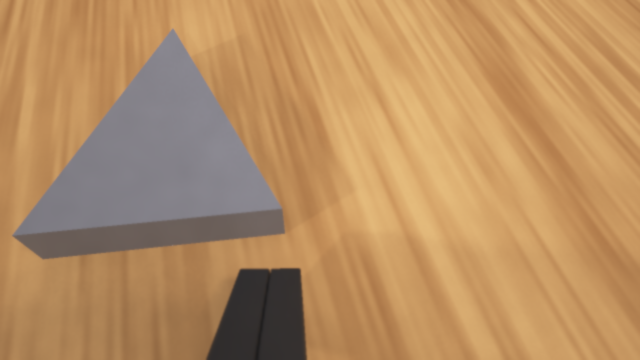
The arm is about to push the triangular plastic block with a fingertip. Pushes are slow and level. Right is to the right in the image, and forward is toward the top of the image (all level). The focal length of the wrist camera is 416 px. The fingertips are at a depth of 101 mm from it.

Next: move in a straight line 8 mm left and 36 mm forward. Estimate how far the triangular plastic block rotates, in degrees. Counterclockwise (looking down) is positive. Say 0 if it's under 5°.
17

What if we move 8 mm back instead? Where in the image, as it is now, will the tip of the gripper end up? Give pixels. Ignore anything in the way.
[269, 337]
